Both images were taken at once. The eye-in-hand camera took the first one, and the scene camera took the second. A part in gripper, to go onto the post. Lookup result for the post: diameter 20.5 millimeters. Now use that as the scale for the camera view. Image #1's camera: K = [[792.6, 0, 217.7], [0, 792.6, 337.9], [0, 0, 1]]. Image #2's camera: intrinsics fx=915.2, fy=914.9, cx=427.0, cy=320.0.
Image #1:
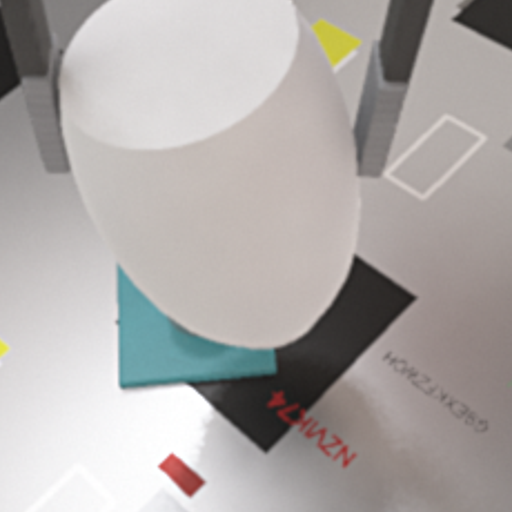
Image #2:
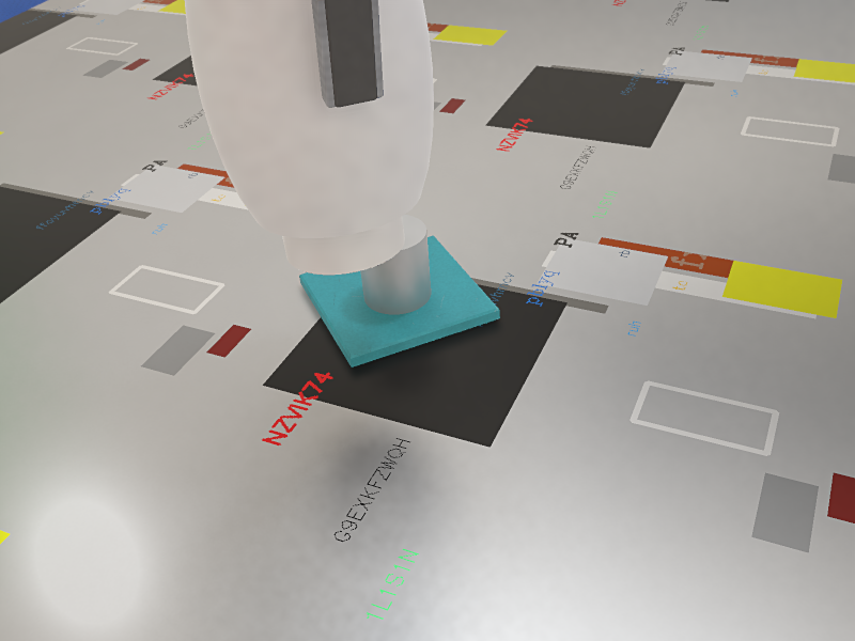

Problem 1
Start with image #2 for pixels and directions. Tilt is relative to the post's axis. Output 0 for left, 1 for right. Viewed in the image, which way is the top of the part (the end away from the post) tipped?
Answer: 0
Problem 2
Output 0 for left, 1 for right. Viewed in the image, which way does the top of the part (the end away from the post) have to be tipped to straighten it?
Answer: 1
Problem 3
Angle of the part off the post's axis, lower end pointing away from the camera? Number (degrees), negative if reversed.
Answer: -7
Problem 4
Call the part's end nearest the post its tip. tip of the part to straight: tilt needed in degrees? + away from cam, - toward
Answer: +7°
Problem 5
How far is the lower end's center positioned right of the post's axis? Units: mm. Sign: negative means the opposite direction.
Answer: -12.7
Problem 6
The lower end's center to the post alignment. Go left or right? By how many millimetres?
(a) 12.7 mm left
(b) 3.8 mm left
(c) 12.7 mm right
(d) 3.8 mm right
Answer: c
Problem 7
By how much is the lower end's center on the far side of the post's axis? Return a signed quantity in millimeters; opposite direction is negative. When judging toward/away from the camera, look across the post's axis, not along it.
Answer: -25.8
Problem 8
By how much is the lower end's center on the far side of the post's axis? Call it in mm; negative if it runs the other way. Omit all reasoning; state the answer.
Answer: -25.8
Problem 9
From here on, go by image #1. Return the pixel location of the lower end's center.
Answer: [266, 295]
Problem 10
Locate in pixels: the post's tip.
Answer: [189, 267]
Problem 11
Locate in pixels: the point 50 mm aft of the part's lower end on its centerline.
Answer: [219, 169]
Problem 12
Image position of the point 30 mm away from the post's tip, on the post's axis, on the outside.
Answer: [172, 201]
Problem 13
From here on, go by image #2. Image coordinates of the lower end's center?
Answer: [346, 247]
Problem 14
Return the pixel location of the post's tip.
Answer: [391, 232]
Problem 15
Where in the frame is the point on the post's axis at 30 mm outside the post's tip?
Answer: [381, 137]
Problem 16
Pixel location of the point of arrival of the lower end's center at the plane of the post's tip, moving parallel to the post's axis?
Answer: [351, 288]
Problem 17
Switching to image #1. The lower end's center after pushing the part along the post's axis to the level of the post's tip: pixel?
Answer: [269, 320]
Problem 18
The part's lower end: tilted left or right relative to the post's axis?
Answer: Right
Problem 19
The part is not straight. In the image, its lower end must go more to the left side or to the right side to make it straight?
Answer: left
